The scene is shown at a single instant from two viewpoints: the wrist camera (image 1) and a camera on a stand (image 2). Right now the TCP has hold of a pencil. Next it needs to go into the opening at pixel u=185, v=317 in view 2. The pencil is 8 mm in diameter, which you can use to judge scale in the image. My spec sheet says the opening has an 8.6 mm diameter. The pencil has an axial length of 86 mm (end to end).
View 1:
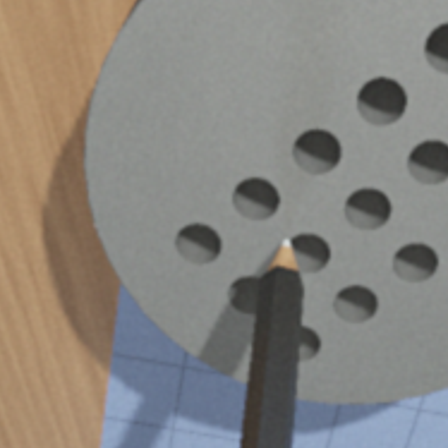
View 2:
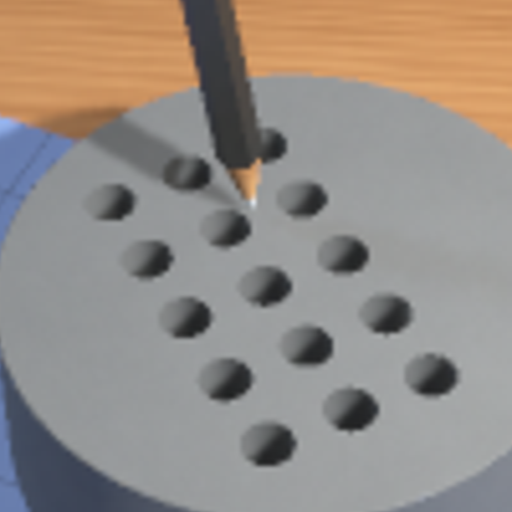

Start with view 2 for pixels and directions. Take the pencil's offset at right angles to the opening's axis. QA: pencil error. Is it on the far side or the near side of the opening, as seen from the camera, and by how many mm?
Far side, 22 mm
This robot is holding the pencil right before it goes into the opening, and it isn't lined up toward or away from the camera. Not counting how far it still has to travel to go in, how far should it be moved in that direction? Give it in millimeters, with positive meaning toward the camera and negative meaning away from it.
+22 mm
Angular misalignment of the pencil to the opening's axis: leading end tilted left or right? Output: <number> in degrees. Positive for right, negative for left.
+8
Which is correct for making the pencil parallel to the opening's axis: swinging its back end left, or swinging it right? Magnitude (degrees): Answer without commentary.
Right, 8°
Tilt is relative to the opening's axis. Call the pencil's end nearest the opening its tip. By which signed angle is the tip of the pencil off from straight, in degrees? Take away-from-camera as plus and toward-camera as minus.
-3°
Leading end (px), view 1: [286, 240]
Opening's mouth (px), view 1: [415, 263]
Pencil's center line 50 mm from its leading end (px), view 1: [266, 443]
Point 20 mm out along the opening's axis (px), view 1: [422, 320]
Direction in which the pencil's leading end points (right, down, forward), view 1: [0.03, -0.70, 0.72]
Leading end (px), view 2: [251, 207]
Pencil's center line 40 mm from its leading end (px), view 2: [211, 23]
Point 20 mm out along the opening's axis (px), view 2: [180, 232]
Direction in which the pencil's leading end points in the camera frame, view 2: [0.14, 0.76, 0.64]
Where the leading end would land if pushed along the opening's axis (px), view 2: [252, 215]
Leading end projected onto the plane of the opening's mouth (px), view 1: [286, 235]
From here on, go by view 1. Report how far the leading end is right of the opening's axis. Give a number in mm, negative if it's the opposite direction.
-24
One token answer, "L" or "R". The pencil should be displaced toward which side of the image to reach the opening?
R
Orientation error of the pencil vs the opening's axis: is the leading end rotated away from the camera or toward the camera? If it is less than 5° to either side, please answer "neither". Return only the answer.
Toward
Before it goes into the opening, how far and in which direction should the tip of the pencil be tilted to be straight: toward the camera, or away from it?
9° away from the camera
